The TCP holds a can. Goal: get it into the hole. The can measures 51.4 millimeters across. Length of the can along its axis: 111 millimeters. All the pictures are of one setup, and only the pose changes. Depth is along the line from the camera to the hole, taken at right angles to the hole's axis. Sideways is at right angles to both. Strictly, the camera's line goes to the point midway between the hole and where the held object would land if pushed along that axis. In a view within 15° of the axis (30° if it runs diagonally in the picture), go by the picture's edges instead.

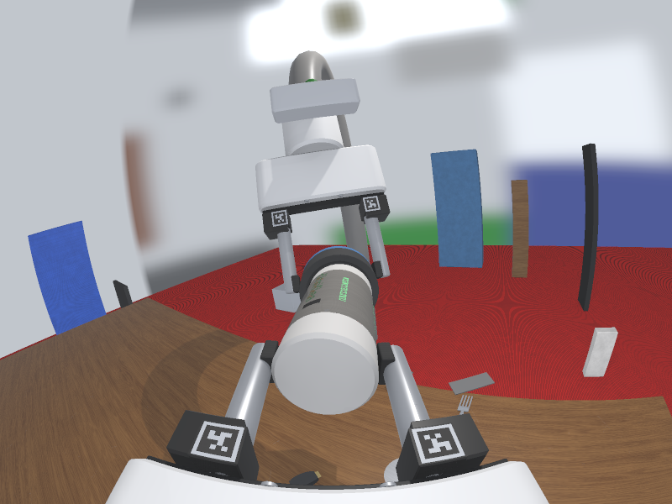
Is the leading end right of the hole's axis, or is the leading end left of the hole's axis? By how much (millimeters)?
right, 1 mm
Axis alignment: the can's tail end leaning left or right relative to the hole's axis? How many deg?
left, 6°
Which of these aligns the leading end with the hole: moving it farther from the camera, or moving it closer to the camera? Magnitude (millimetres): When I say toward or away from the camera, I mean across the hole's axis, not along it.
farther, 8 mm
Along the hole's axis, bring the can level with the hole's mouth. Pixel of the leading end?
(339, 284)

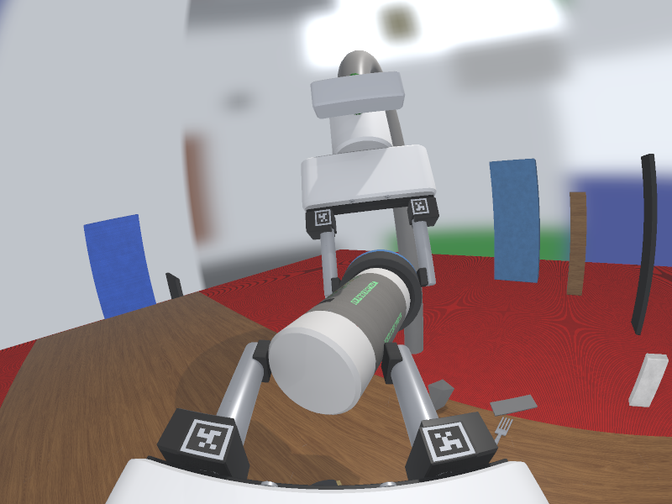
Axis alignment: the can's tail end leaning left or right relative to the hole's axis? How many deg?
left, 15°
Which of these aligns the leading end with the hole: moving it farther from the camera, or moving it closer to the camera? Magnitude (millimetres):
farther, 5 mm
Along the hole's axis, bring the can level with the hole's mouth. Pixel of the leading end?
(379, 293)

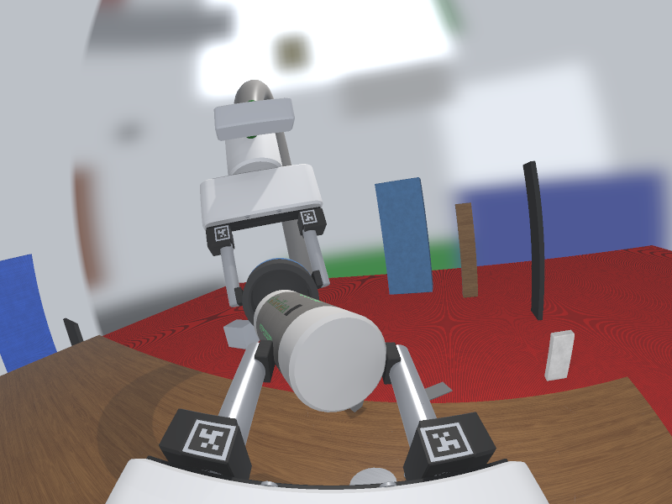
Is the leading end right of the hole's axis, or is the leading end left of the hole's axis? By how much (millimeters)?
right, 1 mm
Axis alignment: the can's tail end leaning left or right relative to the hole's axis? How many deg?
right, 13°
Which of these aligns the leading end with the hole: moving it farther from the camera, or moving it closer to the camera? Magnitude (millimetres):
closer, 7 mm
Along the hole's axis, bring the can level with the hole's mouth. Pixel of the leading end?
(282, 308)

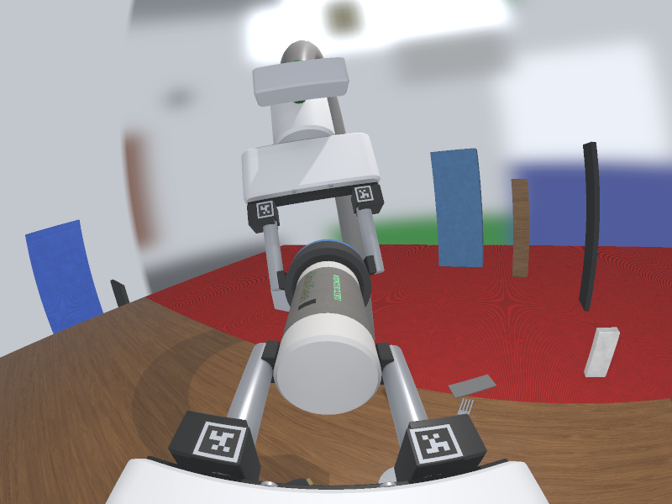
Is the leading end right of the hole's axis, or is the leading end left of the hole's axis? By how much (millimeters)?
0 mm
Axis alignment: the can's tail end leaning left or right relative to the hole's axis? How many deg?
0°
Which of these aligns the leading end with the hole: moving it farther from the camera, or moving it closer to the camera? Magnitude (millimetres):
0 mm
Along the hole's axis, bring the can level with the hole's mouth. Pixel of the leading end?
(327, 289)

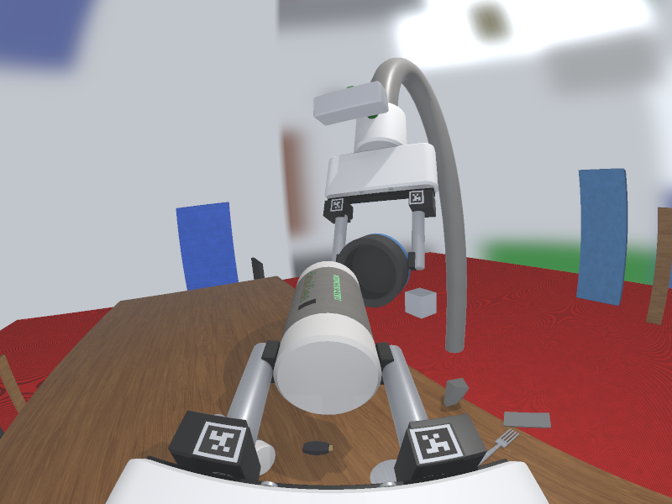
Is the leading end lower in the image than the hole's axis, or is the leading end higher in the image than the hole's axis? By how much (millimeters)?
higher, 7 mm
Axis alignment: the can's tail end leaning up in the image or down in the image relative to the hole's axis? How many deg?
down, 20°
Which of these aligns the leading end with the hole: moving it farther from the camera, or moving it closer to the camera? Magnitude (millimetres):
closer, 5 mm
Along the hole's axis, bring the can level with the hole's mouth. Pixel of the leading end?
(359, 270)

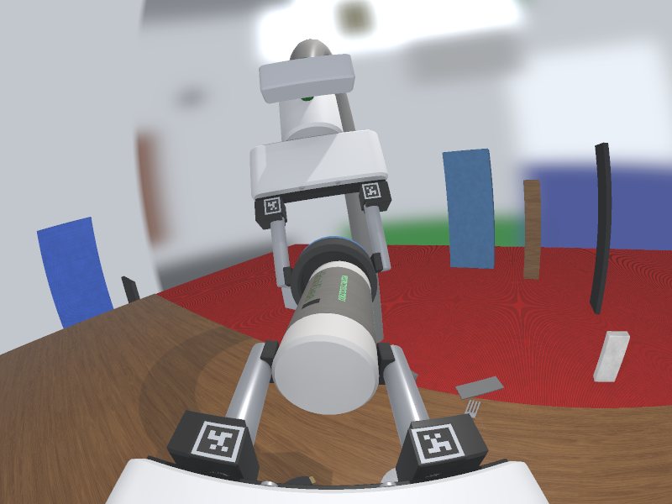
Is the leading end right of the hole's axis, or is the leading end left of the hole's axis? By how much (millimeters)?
right, 5 mm
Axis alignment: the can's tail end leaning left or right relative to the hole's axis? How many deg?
left, 3°
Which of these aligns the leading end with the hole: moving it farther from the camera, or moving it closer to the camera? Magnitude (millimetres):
closer, 3 mm
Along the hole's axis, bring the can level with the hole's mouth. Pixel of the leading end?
(339, 289)

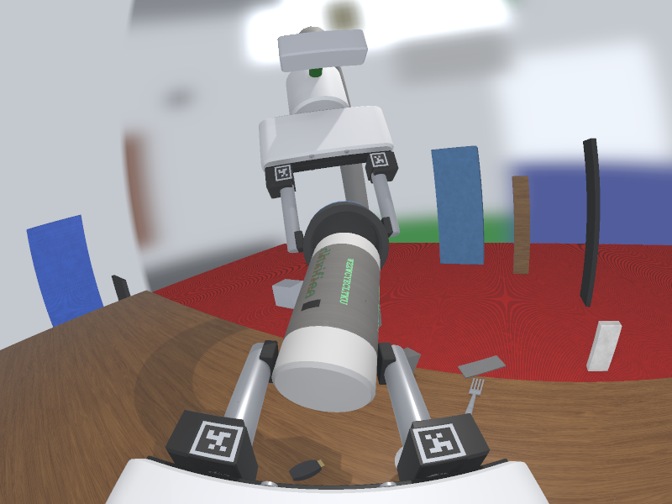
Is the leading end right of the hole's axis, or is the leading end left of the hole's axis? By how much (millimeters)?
left, 2 mm
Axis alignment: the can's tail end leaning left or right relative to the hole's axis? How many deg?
left, 13°
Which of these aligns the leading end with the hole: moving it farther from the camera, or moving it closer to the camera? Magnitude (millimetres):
closer, 5 mm
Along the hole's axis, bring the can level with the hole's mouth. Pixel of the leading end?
(345, 253)

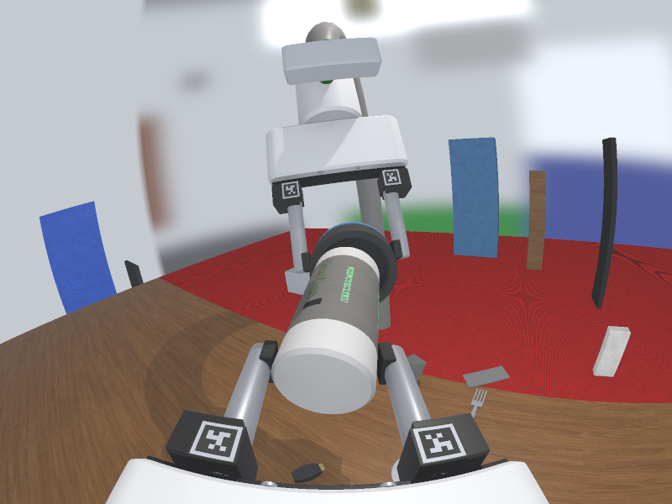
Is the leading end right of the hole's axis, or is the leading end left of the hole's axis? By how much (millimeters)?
left, 5 mm
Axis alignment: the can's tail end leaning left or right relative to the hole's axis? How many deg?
left, 7°
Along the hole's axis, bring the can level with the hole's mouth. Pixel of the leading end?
(347, 273)
